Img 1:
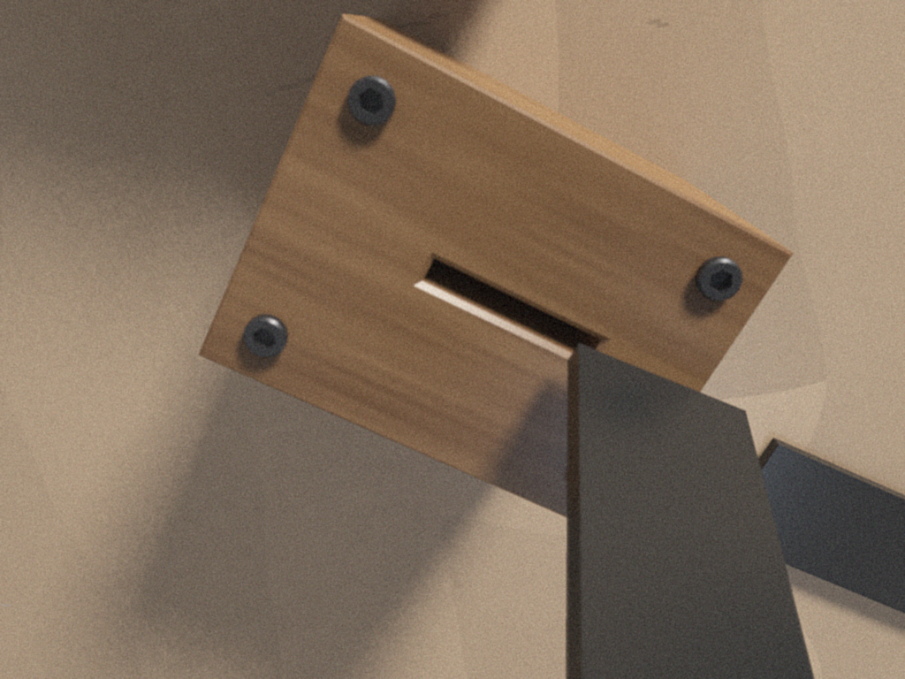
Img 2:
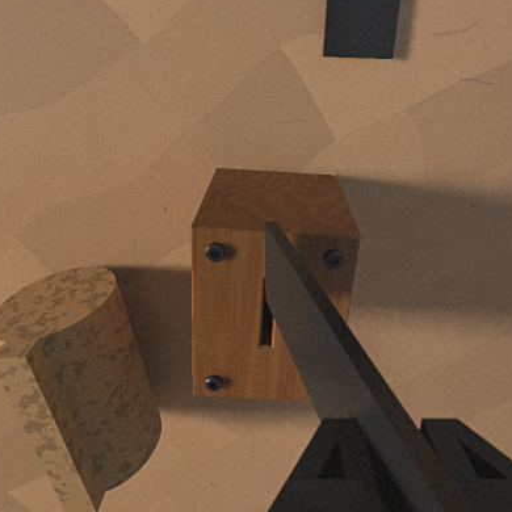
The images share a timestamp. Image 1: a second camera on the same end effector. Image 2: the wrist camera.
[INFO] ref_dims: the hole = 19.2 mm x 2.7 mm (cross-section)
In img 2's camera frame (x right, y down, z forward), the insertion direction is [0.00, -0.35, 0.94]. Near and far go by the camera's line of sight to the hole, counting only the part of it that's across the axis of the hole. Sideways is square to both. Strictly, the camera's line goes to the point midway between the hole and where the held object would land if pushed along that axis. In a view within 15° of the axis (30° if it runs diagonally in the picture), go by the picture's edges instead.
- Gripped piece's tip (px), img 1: (657, 384)
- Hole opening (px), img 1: (513, 312)
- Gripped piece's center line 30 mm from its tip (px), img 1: (692, 654)
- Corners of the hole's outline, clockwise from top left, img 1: (433, 259), (602, 341), (589, 363), (421, 282)
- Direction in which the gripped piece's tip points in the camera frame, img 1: [0.11, -0.59, 0.80]
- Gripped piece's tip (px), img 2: (270, 260)
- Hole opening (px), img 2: (268, 314)
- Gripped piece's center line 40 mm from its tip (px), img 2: (359, 424)
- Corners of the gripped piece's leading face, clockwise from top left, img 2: (264, 221), (275, 220), (275, 296), (265, 298)
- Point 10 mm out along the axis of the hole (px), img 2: (267, 346)
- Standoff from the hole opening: 0.2 cm
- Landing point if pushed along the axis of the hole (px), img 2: (270, 255)
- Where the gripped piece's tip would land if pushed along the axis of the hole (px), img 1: (652, 374)
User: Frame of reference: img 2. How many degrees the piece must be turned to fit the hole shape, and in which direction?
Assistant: 4° clockwise
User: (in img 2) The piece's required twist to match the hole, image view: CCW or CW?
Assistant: CW
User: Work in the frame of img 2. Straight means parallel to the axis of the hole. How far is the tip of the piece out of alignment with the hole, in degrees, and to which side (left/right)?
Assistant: 17 degrees, left
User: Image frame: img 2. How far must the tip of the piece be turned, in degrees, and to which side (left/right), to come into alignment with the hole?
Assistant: 17 degrees, right
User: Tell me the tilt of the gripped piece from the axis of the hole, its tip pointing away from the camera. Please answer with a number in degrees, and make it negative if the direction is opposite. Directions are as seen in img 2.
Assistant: 1
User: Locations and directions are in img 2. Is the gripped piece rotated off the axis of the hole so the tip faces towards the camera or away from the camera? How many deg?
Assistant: Away, 1°
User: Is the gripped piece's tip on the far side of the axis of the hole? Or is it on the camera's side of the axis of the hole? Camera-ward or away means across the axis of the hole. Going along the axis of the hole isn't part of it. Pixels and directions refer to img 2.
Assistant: Camera's side
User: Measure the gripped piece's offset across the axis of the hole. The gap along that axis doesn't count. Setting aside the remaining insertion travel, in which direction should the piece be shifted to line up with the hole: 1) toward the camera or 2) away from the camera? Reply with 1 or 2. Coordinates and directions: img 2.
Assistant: 2
